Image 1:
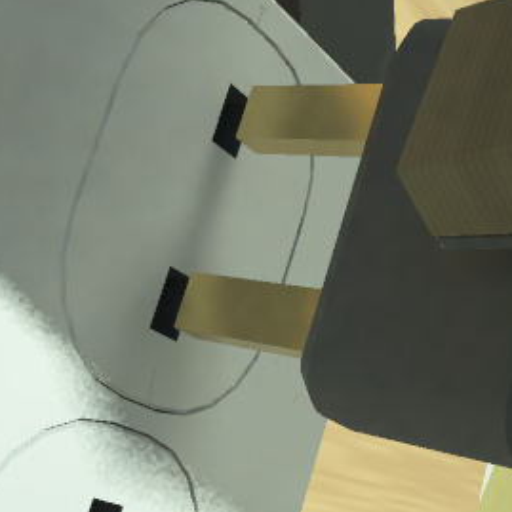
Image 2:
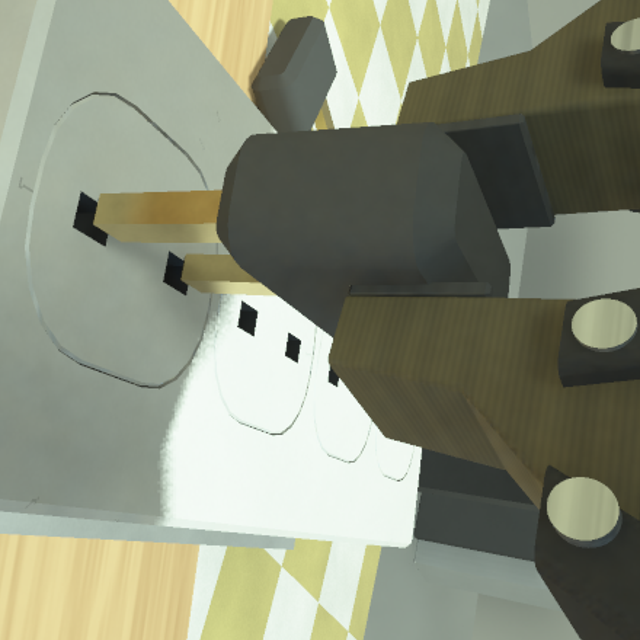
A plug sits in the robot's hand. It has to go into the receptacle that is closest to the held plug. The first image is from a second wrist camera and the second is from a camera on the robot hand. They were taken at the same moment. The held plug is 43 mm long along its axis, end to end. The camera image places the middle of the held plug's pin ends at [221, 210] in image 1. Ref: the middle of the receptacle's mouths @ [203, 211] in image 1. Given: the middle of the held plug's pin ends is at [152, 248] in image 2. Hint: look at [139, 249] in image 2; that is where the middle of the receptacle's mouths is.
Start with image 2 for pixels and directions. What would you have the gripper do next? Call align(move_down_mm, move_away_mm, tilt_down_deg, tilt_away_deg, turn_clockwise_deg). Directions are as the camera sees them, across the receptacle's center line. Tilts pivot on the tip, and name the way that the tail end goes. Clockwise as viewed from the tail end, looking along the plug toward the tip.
align(0.1, 0.2, 0, 0, 0)

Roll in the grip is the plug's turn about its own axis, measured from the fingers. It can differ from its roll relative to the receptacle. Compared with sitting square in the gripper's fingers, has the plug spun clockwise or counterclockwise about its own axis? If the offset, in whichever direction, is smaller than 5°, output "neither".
counterclockwise
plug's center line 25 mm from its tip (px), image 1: [423, 227]
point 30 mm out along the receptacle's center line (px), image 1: [448, 231]
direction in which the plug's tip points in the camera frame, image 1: [-0.77, -0.11, 0.63]
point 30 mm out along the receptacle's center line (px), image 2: [348, 251]
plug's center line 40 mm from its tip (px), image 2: [455, 252]
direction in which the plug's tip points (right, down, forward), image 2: [-0.86, -0.04, 0.51]
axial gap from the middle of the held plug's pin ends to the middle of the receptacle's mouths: 2.4 mm
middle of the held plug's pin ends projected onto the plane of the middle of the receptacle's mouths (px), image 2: [138, 248]
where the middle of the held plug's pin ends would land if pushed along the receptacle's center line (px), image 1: [204, 209]
